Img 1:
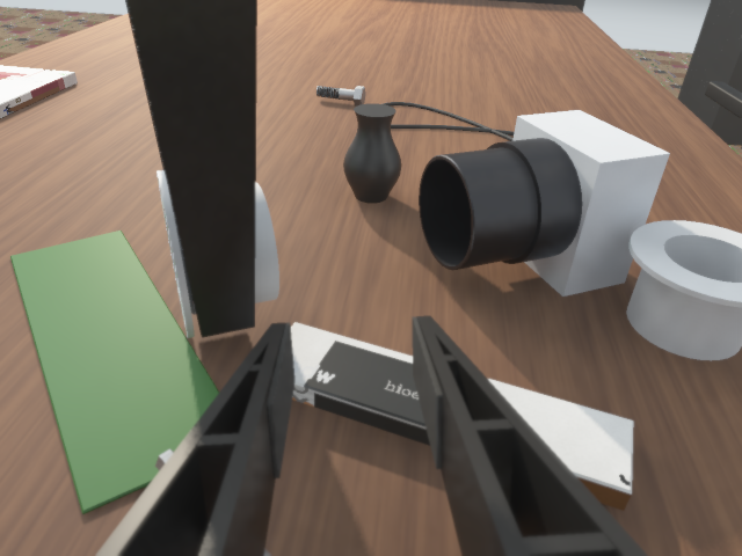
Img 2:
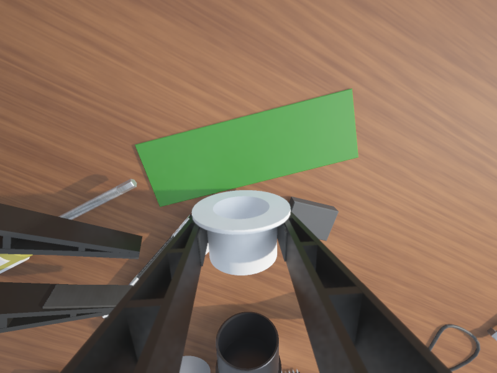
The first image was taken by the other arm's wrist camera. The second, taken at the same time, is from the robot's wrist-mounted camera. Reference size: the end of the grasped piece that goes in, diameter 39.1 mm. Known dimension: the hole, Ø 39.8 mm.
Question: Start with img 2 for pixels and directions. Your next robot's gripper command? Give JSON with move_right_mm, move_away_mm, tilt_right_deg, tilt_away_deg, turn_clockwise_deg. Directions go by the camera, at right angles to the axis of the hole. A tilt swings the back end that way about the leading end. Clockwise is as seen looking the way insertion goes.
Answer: {"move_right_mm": 0.0, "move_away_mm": -0.1, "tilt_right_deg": 0, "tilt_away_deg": 0, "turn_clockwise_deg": 0}
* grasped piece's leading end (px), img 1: (264, 241)
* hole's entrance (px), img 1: (443, 213)
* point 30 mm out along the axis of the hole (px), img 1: (367, 225)
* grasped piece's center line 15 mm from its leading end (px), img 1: (218, 248)
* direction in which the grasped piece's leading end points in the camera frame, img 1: [0.93, -0.17, 0.33]
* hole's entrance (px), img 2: (247, 337)
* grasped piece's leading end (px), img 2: (243, 252)
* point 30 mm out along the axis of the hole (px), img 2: (245, 302)
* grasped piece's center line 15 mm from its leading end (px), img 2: (242, 229)
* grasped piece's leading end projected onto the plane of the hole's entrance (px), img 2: (247, 337)
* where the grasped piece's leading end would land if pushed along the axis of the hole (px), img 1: (443, 213)
